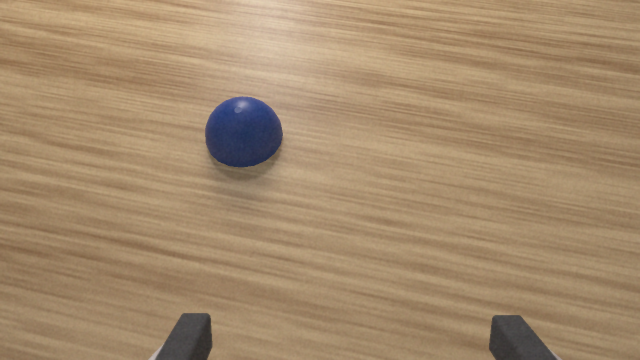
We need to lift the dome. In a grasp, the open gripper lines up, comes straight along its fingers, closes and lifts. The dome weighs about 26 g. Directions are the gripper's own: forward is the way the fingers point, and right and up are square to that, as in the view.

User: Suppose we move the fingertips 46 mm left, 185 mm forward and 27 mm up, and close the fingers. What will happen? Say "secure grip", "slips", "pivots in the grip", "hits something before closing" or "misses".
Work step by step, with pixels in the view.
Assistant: Open fingertips: (211, 137) and (320, 138)
Their height above the table: 9 mm
Way in: a finger hits the dome at (209, 140).
Answer: hits something before closing

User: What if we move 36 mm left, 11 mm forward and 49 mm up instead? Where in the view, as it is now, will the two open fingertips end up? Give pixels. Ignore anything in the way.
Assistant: (79, 143) and (357, 144)

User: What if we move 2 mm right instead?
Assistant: (217, 330) and (495, 332)
